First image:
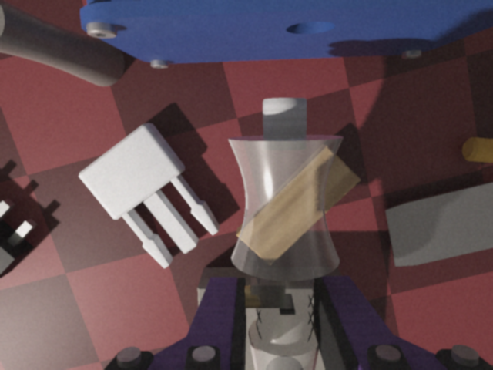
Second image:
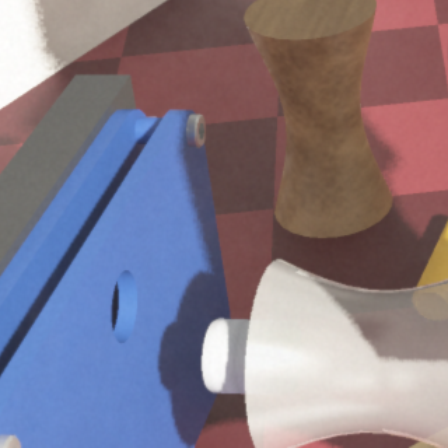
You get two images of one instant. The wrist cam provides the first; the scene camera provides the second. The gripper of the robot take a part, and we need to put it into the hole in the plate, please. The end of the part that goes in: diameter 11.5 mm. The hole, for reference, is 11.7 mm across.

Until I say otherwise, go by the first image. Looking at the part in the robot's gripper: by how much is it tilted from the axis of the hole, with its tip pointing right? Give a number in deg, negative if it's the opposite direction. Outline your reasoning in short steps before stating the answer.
Tip at (284, 99)
50 mm back along its center line: (284, 275)
If it were straight, that would be at (286, 274)
The difference has a component of 2.2 px left
At about 3.44 px/mm, that's 2.2 / 3.44 = 0.6 mm
Its rear end leans asin(0.6 / 50) = 1° that way, so its tip points right
Final answer: 1
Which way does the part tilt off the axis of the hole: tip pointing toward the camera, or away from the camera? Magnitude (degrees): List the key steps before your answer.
If it were straight, the part would be seen about 87° from end-on
It's seen about 87° from end-on
Its rear end leans 87 - 87 = 0°
Final answer: 0°
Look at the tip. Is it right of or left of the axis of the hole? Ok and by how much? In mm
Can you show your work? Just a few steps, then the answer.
Tip at (284, 99), hole at (310, 28)
Gap along the axis ≈ 16.2 mm
Pushed straight in, it lands at (283, 33)
Its miss has a component of 26.4 px left
Scale that way ≈ 4.07 px/mm
Offset = 26.4 / 4.07 = 6.5 mm
Final answer: Left, 6.5 mm
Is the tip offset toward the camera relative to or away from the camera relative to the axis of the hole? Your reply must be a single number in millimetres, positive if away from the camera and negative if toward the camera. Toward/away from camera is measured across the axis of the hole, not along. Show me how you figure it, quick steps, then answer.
The first image: tip at (284, 99), hole at (310, 28)
The second image: tip at (213, 355), hole at (124, 306)
Let g be the gap along the axis, d the offset away from the first image's camera, and s the offset to the right in the first image
s ≈ -6.5 mm
In the first image it looks 16.6 mm out along the axis: 0.97 g + 0.22 d + 0.01 s = 16.6
In the second image it looks 7.3 mm across the axis (down is positive): 0.73 d - 0.69 s = 7.3
Solving: g = 16.3 mm, d = 3.9 mm
Final answer: 3.9
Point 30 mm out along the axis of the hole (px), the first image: (310, 152)
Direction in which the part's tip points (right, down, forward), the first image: [-0.02, -0.98, -0.19]
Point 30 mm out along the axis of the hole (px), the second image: (302, 310)
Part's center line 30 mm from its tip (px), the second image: (396, 361)
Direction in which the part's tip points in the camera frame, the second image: [-0.99, 0.01, 0.16]
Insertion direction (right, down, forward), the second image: [-0.99, 0.01, 0.14]
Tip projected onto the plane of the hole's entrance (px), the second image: (116, 352)
